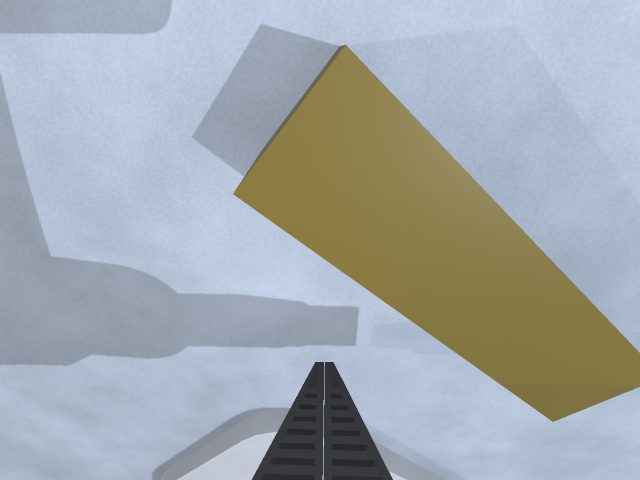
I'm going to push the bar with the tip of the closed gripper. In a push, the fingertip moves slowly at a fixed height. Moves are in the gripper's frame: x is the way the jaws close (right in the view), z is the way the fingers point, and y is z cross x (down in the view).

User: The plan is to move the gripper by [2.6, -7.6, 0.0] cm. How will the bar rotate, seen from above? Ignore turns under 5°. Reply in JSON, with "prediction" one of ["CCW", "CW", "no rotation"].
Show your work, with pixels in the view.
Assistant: The push goes from [324, 372] to [441, 169].
In the view, it goes mostly up.
The center of mass is at [464, 265]. Projected to the push's height, it's at [467, 270].
The push's line passes left of the center of mass.
Pushing up, left of the center of mass, turns it clockwise.
Answer: {"prediction": "CW"}

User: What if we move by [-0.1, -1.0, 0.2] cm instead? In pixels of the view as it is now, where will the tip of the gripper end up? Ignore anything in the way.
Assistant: [321, 349]

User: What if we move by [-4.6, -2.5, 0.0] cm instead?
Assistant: [180, 320]
